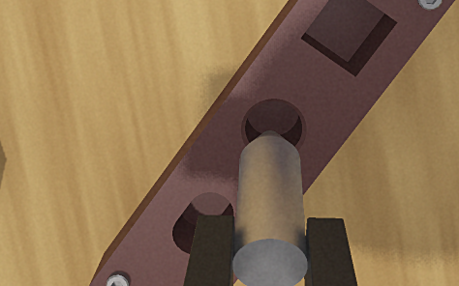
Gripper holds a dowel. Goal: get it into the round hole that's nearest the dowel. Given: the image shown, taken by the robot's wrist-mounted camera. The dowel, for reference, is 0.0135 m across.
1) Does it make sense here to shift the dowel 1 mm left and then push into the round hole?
No. That move goes the wrong way. Swing the dowel's back end 15.9° to the near side, pivoting on its tip. Move the dowel 1 mm right. Then push it straight in.
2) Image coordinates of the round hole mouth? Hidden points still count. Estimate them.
(273, 130)
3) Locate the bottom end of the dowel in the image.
(270, 137)
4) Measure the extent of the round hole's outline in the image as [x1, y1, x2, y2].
[245, 102, 302, 157]
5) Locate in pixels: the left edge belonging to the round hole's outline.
(245, 131)
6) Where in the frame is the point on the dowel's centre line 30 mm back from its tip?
(270, 240)
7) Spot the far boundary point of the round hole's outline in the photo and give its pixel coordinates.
(274, 157)
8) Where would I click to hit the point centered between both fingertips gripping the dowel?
(269, 242)
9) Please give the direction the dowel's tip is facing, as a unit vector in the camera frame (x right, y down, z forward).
[0.01, -0.44, 0.90]
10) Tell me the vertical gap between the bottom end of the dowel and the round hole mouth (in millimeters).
4 mm
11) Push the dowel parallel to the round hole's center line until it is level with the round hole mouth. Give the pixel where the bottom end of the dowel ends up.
(269, 131)
